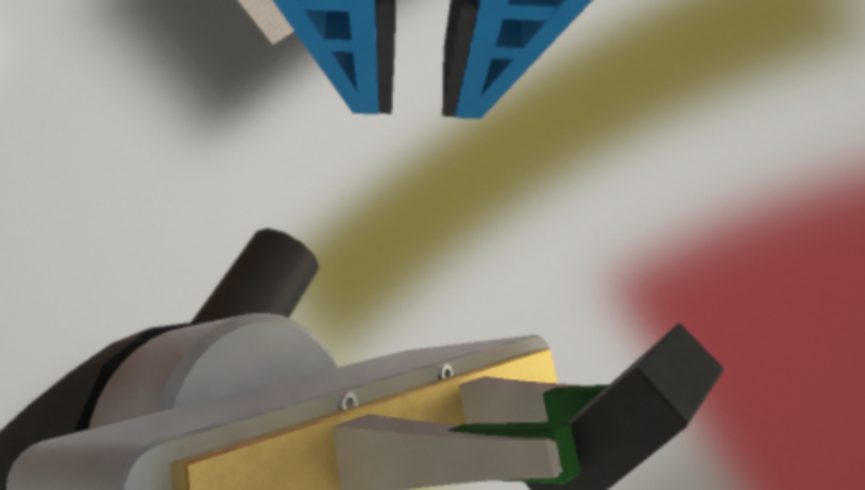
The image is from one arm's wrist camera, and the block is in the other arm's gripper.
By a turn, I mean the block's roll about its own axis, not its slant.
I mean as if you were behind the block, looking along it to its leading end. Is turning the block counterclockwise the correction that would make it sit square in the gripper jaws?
yes
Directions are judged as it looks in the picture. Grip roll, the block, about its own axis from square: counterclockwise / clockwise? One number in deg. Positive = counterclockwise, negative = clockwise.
10
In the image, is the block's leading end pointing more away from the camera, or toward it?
toward
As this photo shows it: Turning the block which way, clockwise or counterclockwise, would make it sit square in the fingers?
clockwise
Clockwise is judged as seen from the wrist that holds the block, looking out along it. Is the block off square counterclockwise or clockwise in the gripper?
clockwise
